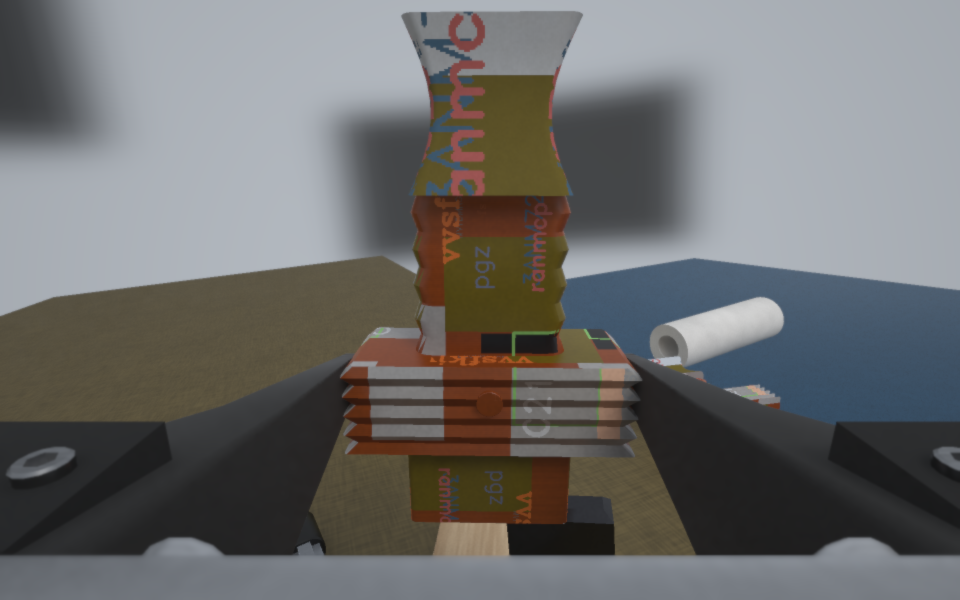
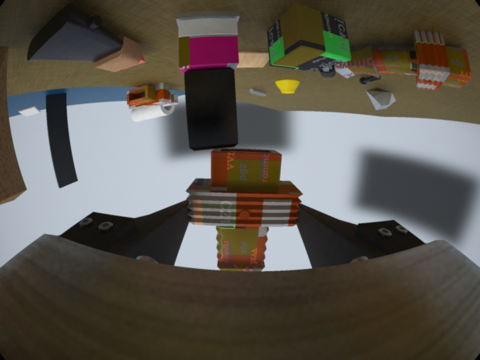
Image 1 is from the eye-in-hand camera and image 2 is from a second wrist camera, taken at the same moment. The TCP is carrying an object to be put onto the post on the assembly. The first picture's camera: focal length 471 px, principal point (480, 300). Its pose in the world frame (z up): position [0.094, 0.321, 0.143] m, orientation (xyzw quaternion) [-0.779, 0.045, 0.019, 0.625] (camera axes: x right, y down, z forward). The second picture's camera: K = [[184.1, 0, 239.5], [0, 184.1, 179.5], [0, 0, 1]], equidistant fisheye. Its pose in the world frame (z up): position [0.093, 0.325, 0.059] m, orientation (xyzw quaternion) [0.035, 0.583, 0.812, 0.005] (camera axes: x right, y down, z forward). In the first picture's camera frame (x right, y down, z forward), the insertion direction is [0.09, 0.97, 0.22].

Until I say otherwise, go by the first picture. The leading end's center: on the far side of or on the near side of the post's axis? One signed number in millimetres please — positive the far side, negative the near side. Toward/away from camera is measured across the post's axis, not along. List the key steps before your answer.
The first picture: leading end at (488, 495), post at (558, 501)
The second picture: leading end at (245, 150), post at (213, 148)
Let g be the gap along the axis, d the offset away from the first picture's camera, and s the offset to the right in the first picture
s ≈ -16.2 mm
In the first picture it looks 1.3 mm out along the axis: 0.81 g + 0.59 d + 0.05 s = 1.3
In the second picture it looks 2.4 mm out along the axis: 0.99 g - 0.14 d - 0.02 s = 2.4
Solving: g = 2.2 mm, d = 0.6 mm
=> 0.6

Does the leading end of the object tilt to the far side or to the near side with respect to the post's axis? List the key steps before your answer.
If it were straight, the object would be seen about 55° from end-on
It's seen about 52° from end-on
Its rear end leans 55 - 52 = 3° to the near side, so its leading end points to the far side
=> Far side

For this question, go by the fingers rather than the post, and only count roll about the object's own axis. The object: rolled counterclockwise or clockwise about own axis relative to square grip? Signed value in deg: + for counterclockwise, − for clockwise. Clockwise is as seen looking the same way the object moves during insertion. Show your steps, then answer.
Across its leading end, its midline runs from (416, 494) to (561, 496)
Square in the fingers, that would run from (416, 495) to (561, 495)
So it's rolled about 1° clockwise
=> -1

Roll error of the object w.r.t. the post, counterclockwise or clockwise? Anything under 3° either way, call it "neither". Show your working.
Across its leading end, its midline runs from (416, 494) to (561, 496)
Matched to the post, that would run from (419, 486) to (562, 503)
So it's rolled about 9° counterclockwise
=> Counterclockwise
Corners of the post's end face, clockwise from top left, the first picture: (517, 493), (602, 496), (603, 509), (515, 506)
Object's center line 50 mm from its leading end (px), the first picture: (489, 288)
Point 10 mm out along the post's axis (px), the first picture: (556, 462)
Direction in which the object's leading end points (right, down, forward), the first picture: [0.00, 0.96, 0.27]
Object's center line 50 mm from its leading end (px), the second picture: (242, 235)
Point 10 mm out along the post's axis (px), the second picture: (215, 167)
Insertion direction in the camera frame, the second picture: [-0.05, -0.95, -0.32]
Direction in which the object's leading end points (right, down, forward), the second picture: [0.04, -0.96, -0.27]
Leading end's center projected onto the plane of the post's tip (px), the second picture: (245, 146)
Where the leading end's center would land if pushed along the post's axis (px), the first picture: (489, 503)

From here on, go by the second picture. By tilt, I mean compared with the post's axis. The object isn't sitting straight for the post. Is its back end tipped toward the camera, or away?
Toward

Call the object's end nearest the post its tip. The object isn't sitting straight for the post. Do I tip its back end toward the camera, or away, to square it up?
Away

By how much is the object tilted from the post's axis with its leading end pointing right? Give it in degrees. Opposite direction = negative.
5

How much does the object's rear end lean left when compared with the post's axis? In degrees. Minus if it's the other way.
5
